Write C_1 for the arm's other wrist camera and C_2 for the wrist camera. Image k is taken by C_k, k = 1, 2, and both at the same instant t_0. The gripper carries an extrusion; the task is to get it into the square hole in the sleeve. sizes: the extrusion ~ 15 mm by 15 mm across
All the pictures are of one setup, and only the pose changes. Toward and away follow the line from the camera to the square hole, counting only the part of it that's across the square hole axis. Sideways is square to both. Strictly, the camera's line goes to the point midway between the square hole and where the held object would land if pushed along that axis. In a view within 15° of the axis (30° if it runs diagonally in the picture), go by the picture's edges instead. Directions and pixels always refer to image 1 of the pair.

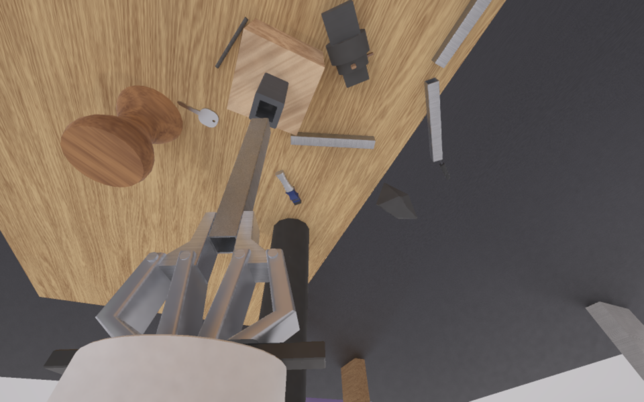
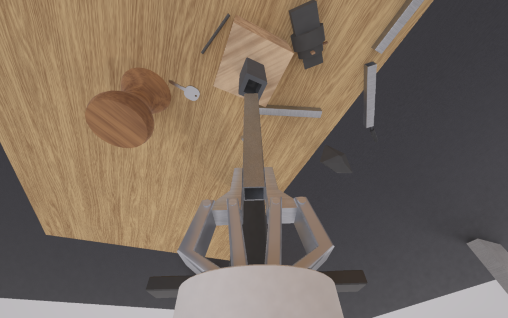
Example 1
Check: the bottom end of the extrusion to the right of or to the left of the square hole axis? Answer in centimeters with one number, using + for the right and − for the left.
-0.03
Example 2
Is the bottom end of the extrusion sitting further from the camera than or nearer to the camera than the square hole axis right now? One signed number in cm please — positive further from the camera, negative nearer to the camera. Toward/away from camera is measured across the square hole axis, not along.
0.40
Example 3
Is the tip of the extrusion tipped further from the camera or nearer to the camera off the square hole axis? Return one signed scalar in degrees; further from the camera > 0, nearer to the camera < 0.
-2.0
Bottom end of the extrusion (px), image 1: (261, 126)
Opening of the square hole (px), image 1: (266, 111)
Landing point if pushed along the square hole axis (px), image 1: (264, 115)

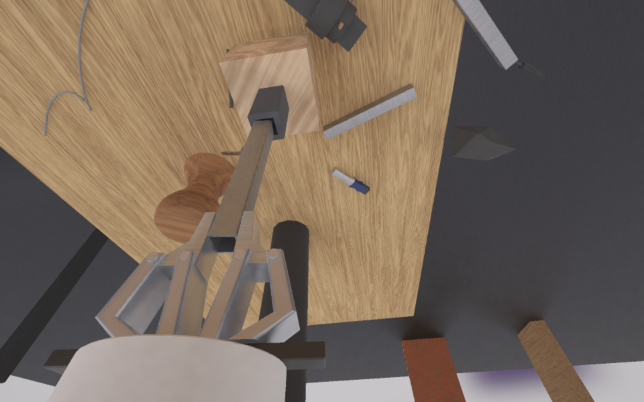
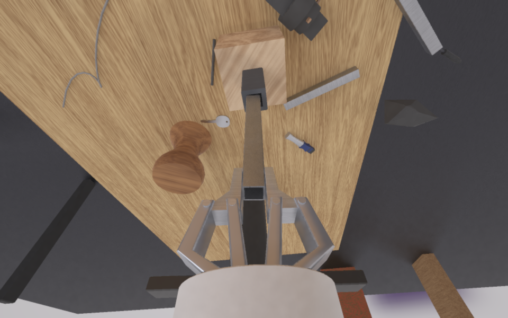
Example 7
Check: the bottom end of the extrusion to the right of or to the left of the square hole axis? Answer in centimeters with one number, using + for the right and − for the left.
-0.18
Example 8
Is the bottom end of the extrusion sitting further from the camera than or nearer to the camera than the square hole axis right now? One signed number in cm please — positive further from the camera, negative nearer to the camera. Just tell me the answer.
0.00
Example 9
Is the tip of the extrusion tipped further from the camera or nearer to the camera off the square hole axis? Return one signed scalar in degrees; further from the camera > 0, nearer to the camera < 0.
0.5
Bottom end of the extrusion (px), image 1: (264, 128)
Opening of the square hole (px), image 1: (266, 127)
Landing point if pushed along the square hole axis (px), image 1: (264, 126)

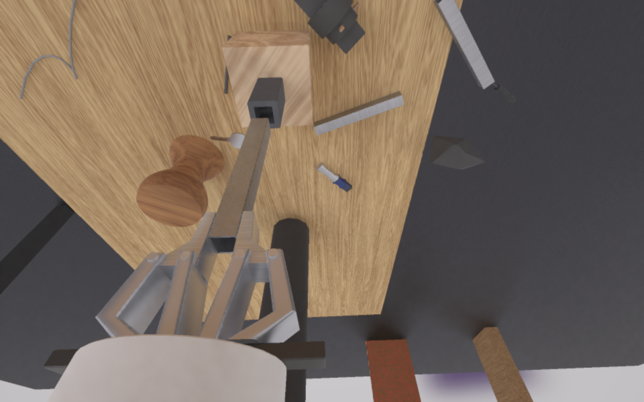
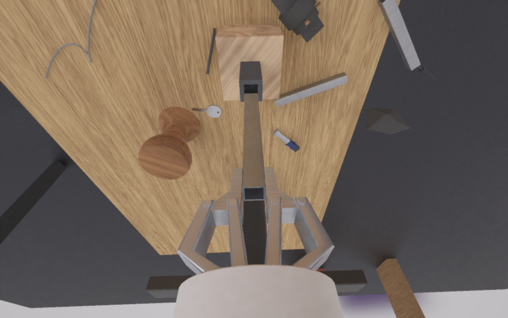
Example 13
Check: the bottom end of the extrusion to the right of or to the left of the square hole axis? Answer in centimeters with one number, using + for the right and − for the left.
0.00
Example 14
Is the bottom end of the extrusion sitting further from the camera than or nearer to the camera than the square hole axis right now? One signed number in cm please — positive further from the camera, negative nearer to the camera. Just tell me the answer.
0.00
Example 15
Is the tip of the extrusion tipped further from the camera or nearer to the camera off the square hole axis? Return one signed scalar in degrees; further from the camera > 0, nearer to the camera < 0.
0.0
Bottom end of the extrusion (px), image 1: (261, 126)
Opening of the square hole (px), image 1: (264, 115)
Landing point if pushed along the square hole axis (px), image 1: (264, 115)

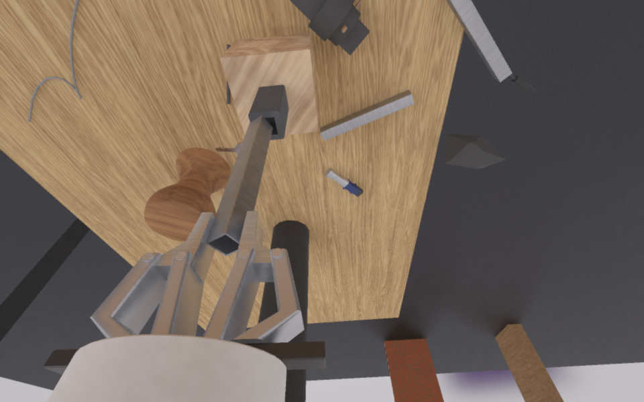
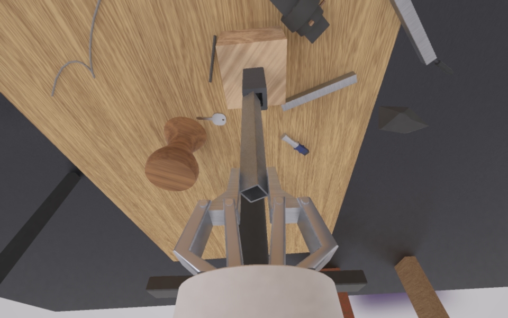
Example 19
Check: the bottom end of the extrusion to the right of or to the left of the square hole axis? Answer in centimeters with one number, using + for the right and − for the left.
-0.48
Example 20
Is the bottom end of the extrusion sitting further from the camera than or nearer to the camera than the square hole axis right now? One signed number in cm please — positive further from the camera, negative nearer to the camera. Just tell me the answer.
-0.01
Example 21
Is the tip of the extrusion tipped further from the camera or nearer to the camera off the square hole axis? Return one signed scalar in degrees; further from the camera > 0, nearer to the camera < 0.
-0.1
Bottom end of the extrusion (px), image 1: (261, 126)
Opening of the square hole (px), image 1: (266, 126)
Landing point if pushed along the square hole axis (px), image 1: (261, 124)

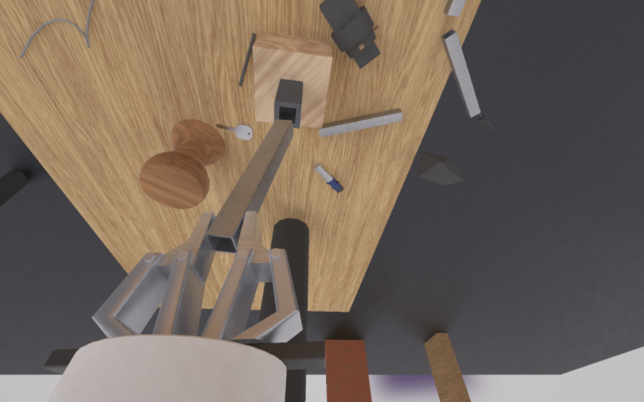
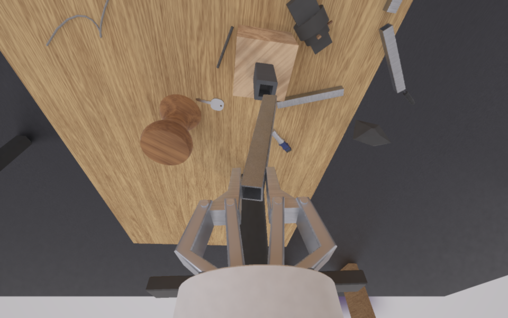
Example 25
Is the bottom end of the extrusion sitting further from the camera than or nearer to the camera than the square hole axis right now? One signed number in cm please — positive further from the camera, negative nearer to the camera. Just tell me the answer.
-0.97
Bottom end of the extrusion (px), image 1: (284, 127)
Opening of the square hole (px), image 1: (287, 115)
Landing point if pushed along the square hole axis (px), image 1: (288, 106)

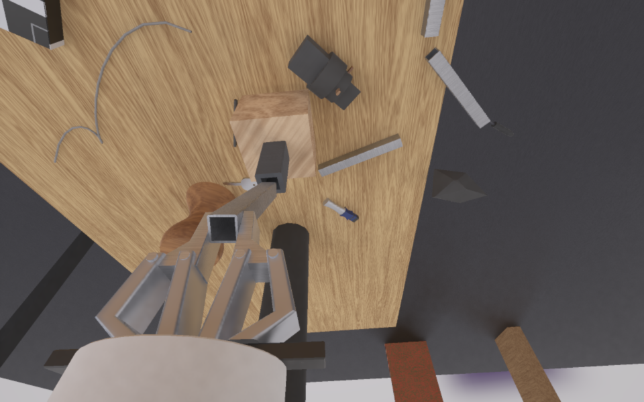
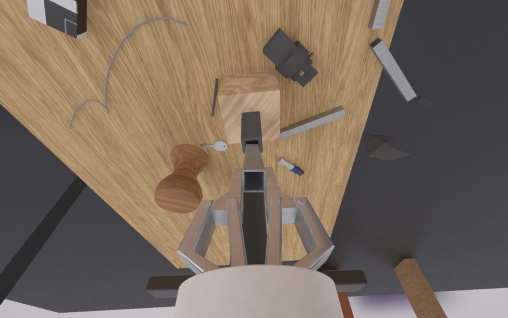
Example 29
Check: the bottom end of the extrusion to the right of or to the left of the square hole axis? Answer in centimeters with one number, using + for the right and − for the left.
-0.08
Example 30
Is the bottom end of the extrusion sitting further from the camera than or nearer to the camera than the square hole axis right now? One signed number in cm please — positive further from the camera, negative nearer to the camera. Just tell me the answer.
-0.19
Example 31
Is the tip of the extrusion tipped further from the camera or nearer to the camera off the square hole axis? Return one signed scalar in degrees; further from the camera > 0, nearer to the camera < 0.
31.4
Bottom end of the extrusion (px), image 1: (268, 189)
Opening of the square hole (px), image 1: (270, 184)
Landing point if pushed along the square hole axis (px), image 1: (270, 182)
